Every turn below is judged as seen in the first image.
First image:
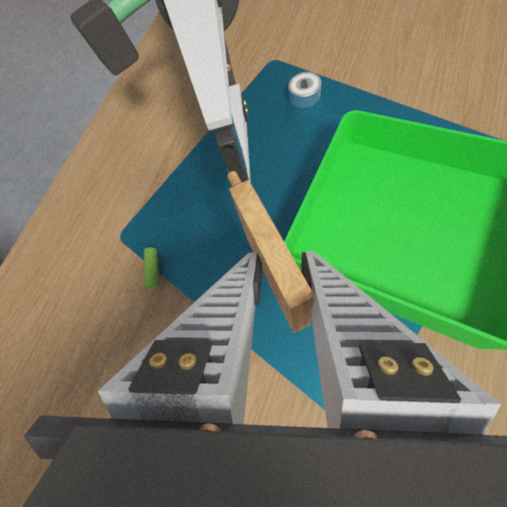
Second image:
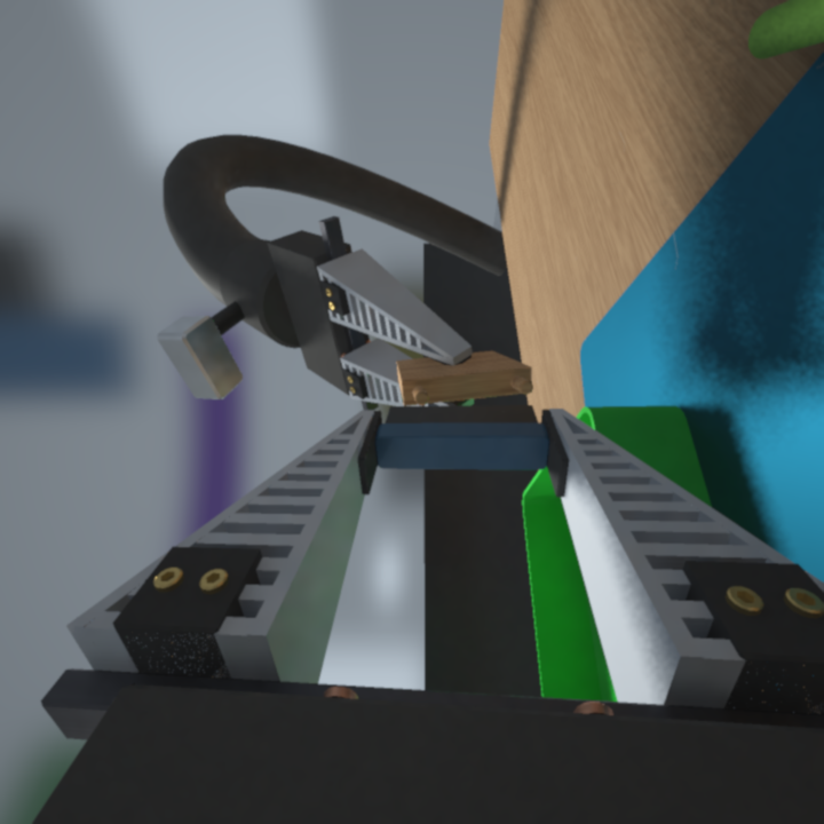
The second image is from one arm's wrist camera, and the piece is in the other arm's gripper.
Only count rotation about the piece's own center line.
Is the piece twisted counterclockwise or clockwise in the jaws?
counterclockwise

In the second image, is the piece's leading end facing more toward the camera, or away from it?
toward

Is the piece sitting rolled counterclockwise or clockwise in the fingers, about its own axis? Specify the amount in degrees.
4° counterclockwise

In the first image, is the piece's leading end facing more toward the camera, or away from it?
away
